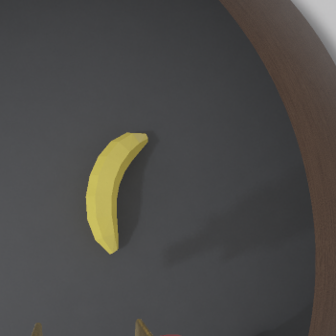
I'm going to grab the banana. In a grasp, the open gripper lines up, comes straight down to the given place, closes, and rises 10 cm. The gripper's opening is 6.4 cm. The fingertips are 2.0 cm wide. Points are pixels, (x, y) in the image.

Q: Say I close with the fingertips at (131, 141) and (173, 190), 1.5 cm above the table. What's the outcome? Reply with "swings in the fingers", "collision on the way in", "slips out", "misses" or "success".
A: collision on the way in
